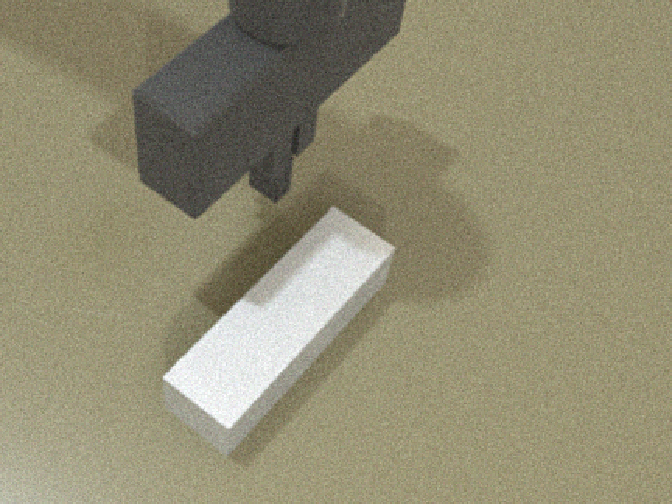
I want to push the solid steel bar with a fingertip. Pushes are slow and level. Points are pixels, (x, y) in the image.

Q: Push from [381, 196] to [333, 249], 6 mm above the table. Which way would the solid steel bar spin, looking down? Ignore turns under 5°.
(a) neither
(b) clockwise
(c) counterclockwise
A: a
